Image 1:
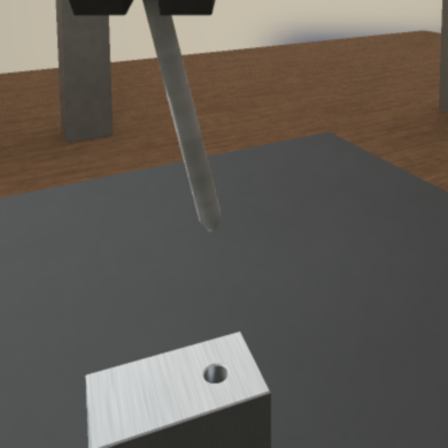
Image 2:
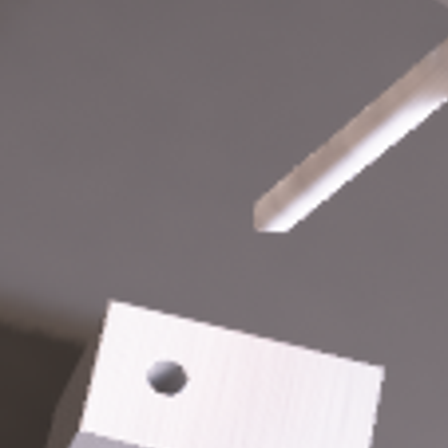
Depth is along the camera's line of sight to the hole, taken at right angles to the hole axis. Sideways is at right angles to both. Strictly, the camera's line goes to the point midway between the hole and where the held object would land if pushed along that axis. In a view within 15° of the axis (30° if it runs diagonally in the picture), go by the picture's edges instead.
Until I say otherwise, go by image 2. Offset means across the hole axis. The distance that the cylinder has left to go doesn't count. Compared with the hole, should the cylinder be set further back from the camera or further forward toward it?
Further forward

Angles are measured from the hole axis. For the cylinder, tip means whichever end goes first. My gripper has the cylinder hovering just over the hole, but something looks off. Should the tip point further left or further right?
Further right.

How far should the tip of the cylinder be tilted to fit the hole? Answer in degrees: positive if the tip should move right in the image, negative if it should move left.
+12°
